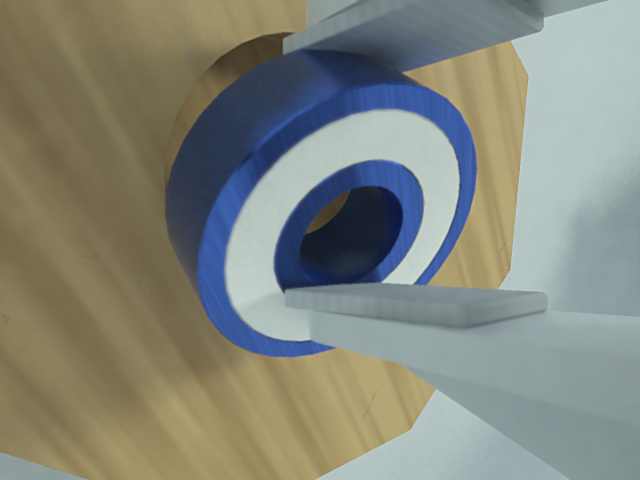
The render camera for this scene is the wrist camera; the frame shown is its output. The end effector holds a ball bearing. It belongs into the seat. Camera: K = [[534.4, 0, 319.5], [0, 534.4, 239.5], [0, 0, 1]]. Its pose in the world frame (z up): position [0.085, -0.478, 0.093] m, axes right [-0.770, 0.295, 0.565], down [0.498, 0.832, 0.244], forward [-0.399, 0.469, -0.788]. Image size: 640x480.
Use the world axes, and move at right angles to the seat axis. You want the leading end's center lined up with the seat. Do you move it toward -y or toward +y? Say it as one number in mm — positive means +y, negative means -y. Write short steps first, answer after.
Move toward the bottom of the picture ≈ -2.0 mm, along [0.66, 0.75, 0.00]
Move further from the camera ≈ 2.2 mm, along [-0.75, 0.66, 0.00]
y: -2.0 × 0.75 + 2.2 × 0.66 = 0.0 mm
Answer: 0.0
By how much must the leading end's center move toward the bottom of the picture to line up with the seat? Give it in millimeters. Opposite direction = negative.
-2.0
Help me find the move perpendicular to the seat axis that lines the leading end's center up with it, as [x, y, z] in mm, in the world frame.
[-2.9, -0.1, 0.0]
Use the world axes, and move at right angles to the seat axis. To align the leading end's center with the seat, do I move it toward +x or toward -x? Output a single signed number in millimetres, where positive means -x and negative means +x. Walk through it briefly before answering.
Move toward the bottom of the picture ≈ -2.0 mm, along [0.66, 0.75, 0.00]
Move further from the camera ≈ 2.2 mm, along [-0.75, 0.66, 0.00]
x: -2.0 × 0.66 + 2.2 × -0.75 = -3.0 mm
Answer: 3.0
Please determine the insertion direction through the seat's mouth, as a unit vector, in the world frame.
[0.00, 0.00, -1.00]
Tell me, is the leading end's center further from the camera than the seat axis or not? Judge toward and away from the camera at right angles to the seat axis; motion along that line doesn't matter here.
no
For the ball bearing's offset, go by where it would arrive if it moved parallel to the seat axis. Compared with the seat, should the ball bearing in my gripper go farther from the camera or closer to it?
It should go farther from the camera.
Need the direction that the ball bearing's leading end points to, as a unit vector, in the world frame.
[-0.17, -0.28, -0.95]
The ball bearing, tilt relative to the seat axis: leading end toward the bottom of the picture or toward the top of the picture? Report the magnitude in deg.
up, 19°
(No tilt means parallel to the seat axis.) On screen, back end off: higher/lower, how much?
Lower, 19°
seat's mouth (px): [295, 175]
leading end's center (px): [306, 191]
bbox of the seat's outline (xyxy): [165, 32, 395, 301]
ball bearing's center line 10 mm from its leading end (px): [339, 224]
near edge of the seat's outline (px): [169, 136]
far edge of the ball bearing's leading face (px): [399, 215]
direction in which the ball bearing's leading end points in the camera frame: [-0.48, -0.55, 0.68]
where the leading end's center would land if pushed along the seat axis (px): [282, 183]
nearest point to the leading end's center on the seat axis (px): [321, 182]
